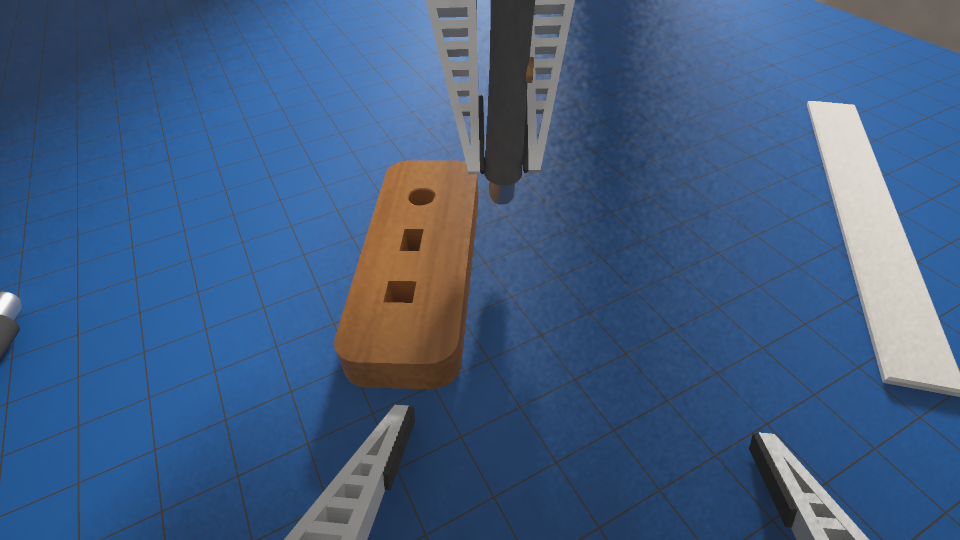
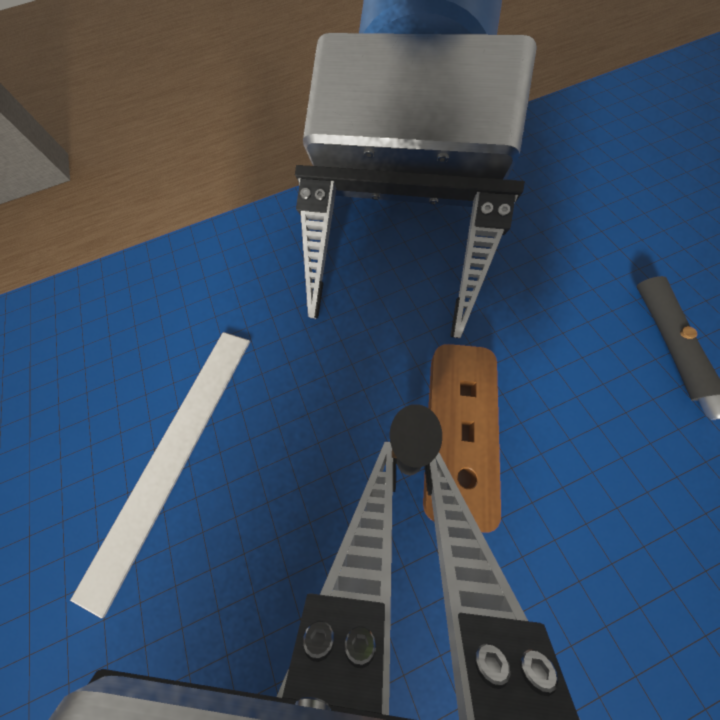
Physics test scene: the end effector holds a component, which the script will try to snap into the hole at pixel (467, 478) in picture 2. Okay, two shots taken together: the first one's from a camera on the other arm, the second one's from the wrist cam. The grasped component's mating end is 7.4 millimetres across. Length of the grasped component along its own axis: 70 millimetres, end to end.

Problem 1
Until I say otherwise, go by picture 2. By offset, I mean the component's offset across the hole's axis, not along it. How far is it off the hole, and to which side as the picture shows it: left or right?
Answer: 23.3 mm to the left

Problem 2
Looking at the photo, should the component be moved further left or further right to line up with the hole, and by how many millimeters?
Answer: Further right, 23.3 mm

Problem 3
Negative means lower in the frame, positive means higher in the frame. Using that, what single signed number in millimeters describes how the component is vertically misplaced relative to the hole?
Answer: +7.2 mm

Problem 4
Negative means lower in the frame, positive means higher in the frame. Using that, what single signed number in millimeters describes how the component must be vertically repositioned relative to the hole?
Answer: -7.2 mm

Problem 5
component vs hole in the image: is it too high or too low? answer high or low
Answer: high

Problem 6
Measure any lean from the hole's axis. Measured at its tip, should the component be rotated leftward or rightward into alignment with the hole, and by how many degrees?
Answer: Leftward, 3°

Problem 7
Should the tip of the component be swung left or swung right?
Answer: It should be swung left.

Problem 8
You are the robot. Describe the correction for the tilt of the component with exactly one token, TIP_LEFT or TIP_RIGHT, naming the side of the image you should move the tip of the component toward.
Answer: TIP_LEFT
